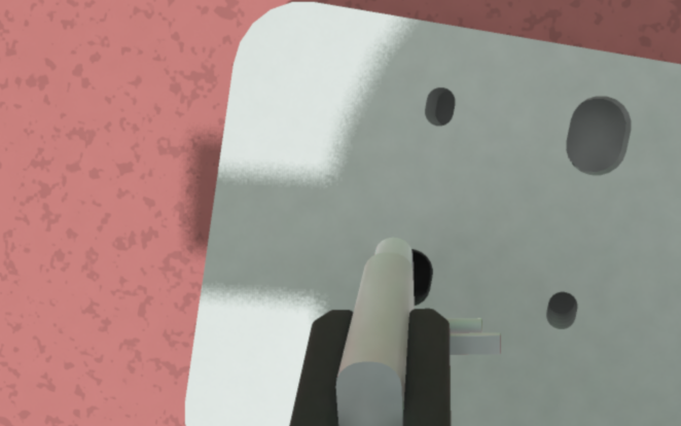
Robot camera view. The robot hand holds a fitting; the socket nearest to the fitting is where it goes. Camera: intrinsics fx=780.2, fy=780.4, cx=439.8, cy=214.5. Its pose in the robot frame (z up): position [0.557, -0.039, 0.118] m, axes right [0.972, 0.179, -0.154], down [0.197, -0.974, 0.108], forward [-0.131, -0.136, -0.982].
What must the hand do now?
Tilt the fitting's rear end 8° to the left and 13° toward the top of the picture, pivoting on its tip. Turn it 10° clockwise, as seen from its rear end. Shift the fitting 3.6 mm toward the bottom of the picture. Then push it straight in.
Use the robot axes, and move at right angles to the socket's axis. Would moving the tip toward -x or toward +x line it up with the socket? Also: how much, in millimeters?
+x, 0.8 mm
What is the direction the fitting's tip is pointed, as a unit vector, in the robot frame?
[-0.18, 0.20, -0.96]
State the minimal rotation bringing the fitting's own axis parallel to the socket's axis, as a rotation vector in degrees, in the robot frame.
[-12, -11, 0]
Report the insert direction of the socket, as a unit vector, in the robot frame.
[0.00, 0.00, -1.00]
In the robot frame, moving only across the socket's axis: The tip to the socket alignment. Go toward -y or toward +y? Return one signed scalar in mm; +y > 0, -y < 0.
-3.5
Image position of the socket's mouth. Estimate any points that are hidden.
(409, 277)
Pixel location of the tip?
(394, 260)
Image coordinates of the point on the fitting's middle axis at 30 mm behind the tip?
(370, 407)
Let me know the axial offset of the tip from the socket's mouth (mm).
8.0 mm
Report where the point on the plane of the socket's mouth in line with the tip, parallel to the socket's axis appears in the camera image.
(407, 249)
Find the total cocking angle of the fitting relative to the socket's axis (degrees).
16°
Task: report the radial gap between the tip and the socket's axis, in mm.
3.6 mm
